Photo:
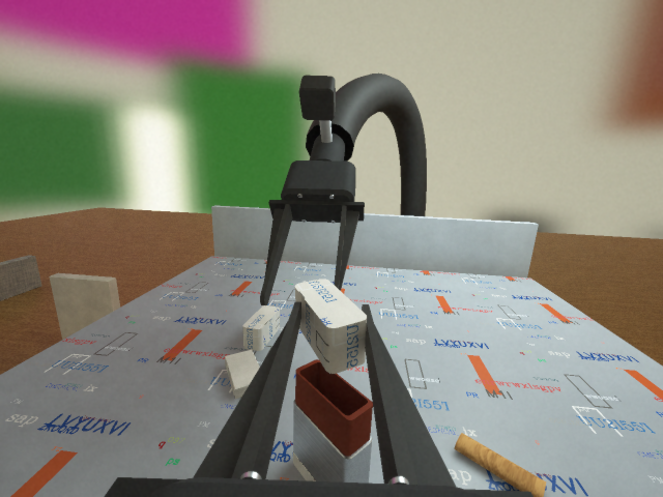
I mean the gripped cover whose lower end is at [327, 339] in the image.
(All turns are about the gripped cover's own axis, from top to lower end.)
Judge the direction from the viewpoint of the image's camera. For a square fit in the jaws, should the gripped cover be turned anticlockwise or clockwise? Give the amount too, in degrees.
Clockwise, 26°

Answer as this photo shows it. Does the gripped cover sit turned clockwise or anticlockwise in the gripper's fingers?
Anticlockwise

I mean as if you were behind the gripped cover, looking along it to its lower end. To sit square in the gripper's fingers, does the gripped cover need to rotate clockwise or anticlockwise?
Clockwise
